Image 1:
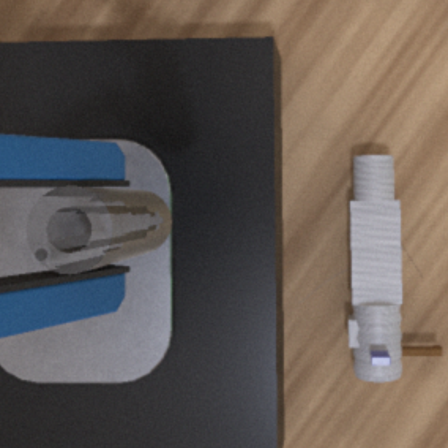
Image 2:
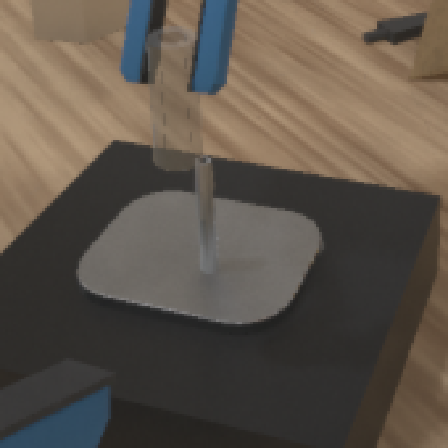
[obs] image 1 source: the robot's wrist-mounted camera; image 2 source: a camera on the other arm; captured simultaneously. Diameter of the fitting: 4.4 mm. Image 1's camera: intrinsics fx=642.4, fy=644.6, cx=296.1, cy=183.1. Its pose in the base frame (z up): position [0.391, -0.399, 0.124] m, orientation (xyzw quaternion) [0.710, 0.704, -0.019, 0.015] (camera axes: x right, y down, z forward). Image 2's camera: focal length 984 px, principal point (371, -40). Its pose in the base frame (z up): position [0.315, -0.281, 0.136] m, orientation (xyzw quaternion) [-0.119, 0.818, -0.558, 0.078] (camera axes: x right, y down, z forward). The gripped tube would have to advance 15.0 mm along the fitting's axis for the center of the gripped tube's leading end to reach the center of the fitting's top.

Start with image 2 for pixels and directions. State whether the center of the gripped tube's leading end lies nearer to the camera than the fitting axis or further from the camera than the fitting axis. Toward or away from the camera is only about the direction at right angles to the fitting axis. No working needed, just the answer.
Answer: nearer
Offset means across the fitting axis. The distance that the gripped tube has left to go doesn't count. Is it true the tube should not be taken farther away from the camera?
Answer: No
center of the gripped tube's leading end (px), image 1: (140, 221)
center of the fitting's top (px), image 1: (41, 254)
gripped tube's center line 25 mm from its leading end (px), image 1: (73, 229)
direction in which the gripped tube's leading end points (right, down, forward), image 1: [0.05, 0.03, 1.00]
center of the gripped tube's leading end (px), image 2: (178, 158)
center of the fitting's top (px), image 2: (202, 160)
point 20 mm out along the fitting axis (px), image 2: (197, 80)
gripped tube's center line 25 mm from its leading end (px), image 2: (172, 42)
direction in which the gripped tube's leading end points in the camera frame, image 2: [-0.02, 0.93, 0.37]
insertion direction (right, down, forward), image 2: [0.00, 0.93, 0.37]
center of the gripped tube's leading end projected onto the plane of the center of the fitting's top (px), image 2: (184, 223)
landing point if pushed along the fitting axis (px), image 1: (166, 217)
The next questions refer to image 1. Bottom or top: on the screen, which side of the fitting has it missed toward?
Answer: top
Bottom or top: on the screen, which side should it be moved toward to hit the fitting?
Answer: bottom
